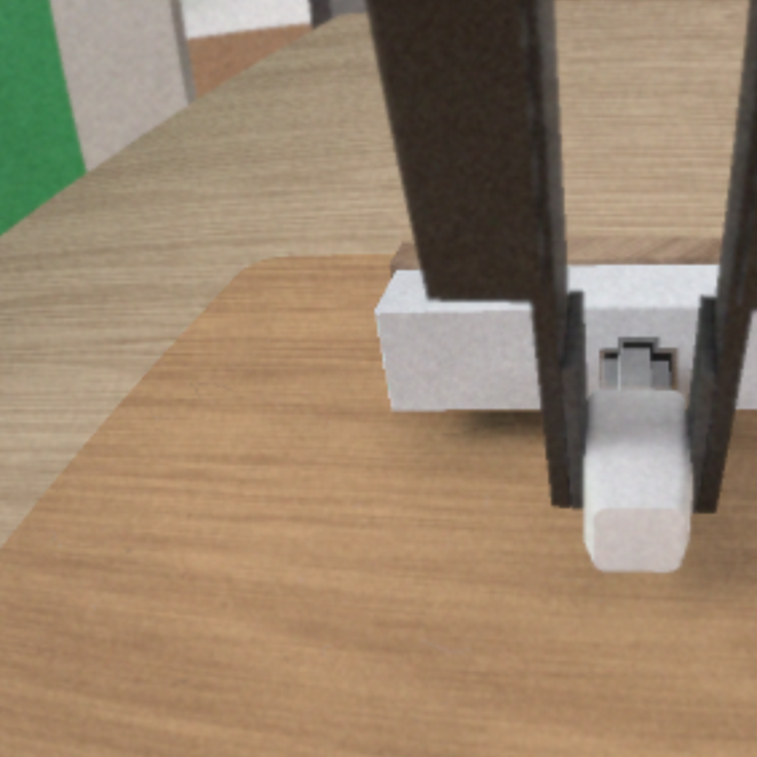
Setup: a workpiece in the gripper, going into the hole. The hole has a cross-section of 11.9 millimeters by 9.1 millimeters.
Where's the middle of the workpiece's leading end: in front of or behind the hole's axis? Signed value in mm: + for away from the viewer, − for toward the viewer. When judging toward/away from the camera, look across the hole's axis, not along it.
-0.3
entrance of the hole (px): (638, 370)
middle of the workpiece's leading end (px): (633, 376)
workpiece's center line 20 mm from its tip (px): (635, 443)
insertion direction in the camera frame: [0.04, -0.59, 0.81]
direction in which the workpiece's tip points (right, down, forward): [0.01, -0.59, 0.80]
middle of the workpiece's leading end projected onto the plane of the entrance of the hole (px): (634, 368)
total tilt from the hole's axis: 2°
